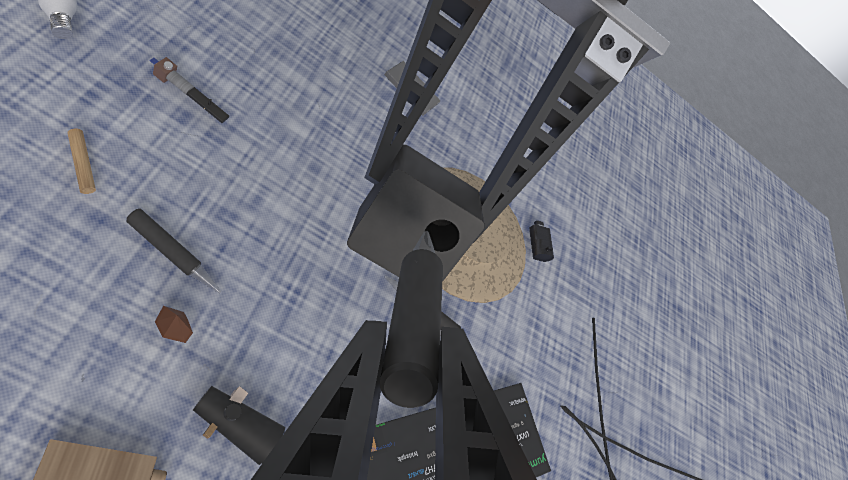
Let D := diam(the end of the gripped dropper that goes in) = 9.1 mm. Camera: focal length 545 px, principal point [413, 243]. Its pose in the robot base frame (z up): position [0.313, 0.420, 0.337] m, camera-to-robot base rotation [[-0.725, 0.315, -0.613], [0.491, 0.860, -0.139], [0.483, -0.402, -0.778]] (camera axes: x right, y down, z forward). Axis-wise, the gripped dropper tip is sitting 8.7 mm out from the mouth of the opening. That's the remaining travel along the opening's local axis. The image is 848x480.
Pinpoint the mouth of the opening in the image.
[441, 235]

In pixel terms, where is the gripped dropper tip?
[426, 233]

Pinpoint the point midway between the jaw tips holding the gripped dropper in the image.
[412, 350]

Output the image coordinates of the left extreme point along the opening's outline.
[423, 235]

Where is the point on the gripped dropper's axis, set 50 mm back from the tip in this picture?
[415, 328]

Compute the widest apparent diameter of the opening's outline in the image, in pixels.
36 px

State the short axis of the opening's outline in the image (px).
32 px

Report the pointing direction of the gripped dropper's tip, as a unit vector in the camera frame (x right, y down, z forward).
[0.07, -0.44, 0.90]

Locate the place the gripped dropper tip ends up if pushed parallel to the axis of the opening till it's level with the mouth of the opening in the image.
[426, 222]

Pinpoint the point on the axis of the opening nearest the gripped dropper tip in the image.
[441, 248]

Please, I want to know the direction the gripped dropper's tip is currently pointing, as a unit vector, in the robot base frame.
[-0.74, -0.47, -0.49]

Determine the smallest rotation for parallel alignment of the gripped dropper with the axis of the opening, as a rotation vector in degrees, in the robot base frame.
[0, -1, 1]

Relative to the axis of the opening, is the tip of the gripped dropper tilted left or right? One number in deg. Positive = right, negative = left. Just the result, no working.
1

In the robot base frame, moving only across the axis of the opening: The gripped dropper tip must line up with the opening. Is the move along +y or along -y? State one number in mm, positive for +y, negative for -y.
5.9

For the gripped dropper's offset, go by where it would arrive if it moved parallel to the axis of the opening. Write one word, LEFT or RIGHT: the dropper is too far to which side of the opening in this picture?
LEFT

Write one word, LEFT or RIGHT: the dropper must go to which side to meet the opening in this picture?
RIGHT

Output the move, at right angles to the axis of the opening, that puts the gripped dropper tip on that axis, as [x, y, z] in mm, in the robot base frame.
[-3.3, 5.9, -0.9]

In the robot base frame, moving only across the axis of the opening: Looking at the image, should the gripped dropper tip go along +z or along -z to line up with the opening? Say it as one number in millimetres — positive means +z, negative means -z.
-0.9

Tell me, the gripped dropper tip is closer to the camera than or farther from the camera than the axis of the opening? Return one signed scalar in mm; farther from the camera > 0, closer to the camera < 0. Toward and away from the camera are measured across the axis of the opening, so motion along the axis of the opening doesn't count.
-4.7

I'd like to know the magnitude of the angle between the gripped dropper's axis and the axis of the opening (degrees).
1°
